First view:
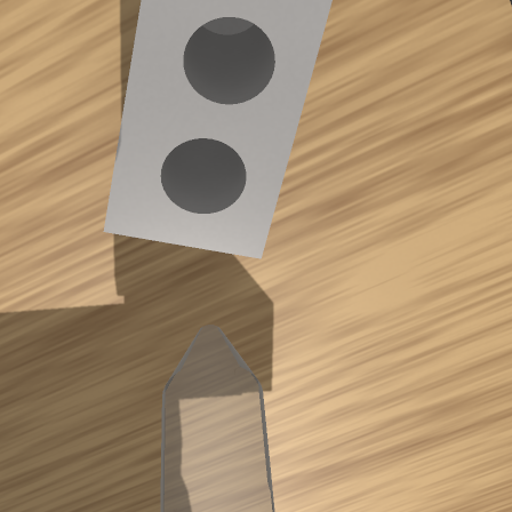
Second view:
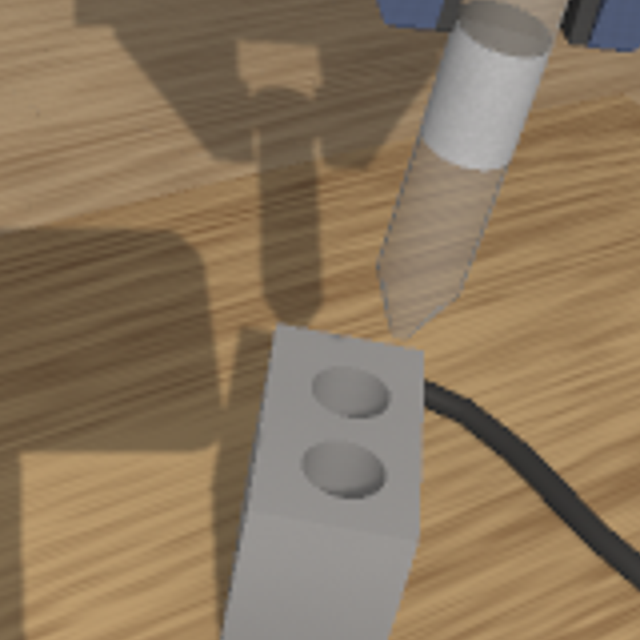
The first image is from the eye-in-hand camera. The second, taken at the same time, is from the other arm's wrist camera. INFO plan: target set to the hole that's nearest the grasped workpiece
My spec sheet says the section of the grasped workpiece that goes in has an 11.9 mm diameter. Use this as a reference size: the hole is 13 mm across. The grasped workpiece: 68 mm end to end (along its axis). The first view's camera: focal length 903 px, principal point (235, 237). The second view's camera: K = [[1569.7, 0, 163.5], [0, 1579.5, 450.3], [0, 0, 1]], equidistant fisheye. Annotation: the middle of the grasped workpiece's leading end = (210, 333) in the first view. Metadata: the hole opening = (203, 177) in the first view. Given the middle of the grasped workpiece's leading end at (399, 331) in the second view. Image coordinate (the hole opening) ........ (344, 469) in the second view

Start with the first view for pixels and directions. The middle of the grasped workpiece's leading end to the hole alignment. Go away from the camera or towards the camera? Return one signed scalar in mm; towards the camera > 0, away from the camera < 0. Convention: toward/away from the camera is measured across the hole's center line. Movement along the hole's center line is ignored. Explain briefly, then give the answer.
The first view: tip at (210, 333), hole at (203, 177)
The second view: tip at (399, 331), hole at (344, 469)
Let g be the gap along the axis, d the offset away from the first view's camera, and s the offset to the right in the first view
s ≈ 1.3 mm
In the first view it looks 19.7 mm out along the axis: 0.47 g + 0.88 d - 0.01 s = 19.7
In the second view it looks 20.0 mm out along the axis: 0.76 g - 0.63 d + 0.18 s = 20.0
Solving: g = 30.9 mm, d = 5.9 mm
So: +5.9
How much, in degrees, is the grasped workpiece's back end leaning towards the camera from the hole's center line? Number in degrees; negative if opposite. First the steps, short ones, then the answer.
Tip at (210, 333)
20 mm back along its center line: (215, 462)
If it were straight, that would be at (208, 447)
The difference has a component of 15.2 px away from the camera
At about 6.65 px/mm, that's 15.2 / 6.65 = 2.3 mm
Its back end leans asin(2.3 / 20) = 7° that way, so its tip points towards the camera
So: -7
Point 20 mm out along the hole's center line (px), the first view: (201, 247)
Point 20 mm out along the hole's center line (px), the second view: (369, 366)
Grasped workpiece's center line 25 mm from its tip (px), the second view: (449, 190)
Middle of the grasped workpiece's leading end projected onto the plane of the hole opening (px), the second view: (357, 496)
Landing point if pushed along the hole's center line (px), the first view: (211, 210)
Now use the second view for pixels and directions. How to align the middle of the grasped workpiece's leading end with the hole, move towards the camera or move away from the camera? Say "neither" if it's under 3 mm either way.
Away
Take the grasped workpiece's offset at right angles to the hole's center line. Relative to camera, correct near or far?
Far
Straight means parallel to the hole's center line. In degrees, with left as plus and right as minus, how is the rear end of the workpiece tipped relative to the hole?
-4°
